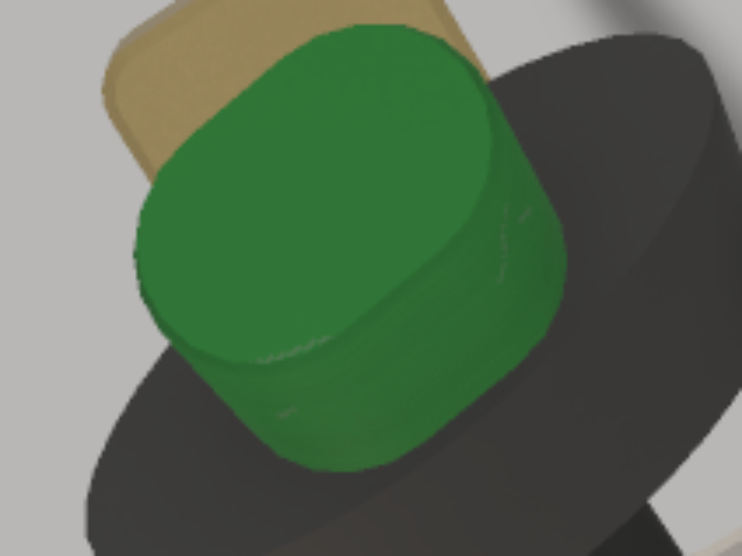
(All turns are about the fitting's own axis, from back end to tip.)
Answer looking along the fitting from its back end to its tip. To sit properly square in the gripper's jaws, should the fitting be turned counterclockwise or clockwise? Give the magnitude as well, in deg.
Counterclockwise, 8.5 deg
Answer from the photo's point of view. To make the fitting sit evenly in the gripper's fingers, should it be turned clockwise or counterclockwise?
Clockwise
